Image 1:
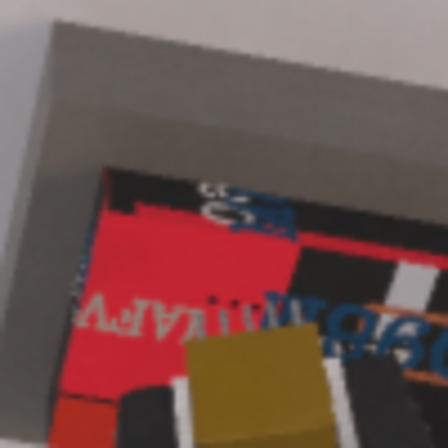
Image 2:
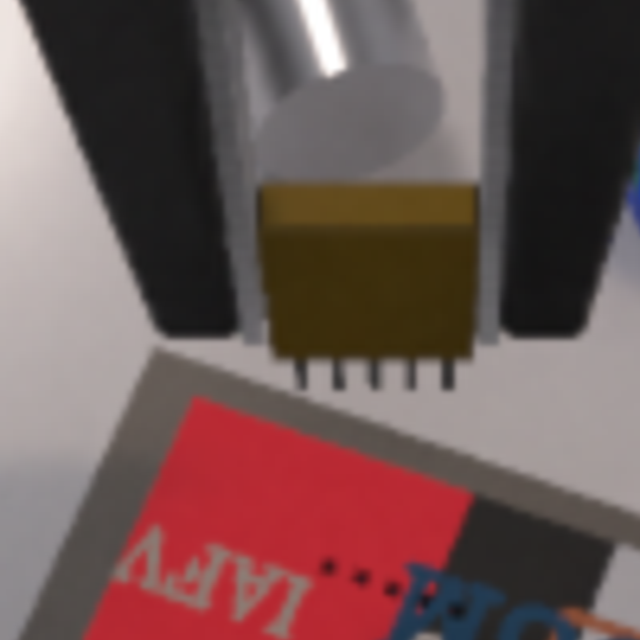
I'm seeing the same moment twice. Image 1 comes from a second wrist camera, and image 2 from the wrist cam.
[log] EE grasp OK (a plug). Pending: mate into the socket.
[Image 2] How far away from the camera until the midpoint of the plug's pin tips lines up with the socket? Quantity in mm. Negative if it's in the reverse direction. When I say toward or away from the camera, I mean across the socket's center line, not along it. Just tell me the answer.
-10
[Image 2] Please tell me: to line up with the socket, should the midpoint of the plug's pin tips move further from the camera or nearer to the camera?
Nearer
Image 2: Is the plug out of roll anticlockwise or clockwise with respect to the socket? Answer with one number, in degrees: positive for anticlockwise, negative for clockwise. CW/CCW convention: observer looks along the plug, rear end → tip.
21
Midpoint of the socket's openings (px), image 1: x=255, y=308
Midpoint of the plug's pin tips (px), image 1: x=246, y=308
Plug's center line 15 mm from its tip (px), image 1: x=259, y=392
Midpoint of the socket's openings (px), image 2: x=392, y=588
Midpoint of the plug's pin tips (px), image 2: x=375, y=385
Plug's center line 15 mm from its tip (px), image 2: x=370, y=277
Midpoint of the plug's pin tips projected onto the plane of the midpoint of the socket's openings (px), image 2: x=378, y=471
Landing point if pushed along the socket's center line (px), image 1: x=236, y=240
